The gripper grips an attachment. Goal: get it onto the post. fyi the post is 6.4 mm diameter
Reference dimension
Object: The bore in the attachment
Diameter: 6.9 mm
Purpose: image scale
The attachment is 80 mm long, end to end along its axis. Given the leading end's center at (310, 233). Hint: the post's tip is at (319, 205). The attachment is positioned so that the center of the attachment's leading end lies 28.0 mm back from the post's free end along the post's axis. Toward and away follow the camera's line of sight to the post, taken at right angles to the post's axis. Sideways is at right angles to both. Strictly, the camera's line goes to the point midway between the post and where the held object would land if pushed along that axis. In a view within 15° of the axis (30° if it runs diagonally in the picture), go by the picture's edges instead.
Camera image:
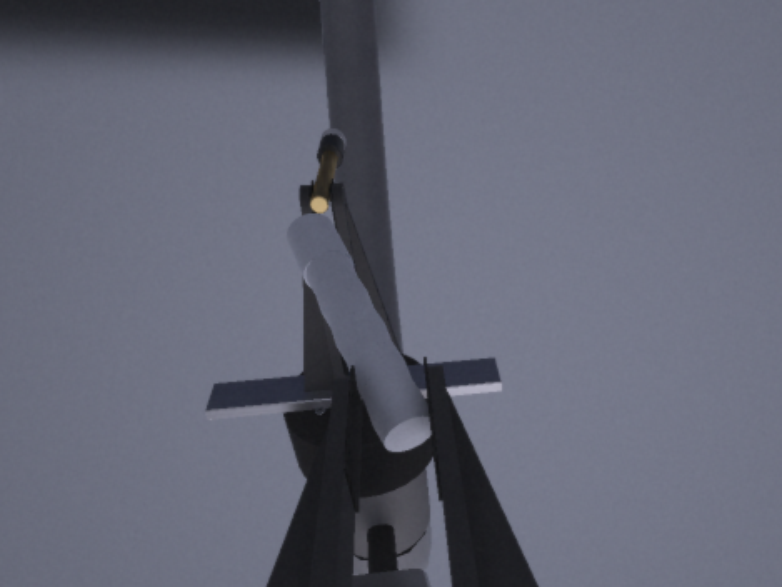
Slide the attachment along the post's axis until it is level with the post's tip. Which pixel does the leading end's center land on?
(318, 200)

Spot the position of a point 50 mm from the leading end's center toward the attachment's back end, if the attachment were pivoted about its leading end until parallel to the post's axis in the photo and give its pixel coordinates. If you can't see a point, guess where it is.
(290, 319)

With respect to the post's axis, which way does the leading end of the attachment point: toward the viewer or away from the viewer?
toward

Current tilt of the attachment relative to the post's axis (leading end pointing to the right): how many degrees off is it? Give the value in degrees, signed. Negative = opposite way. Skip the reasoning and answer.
-23.1

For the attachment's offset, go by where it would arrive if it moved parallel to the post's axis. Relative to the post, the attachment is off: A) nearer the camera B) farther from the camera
A

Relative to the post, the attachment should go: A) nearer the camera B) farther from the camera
B
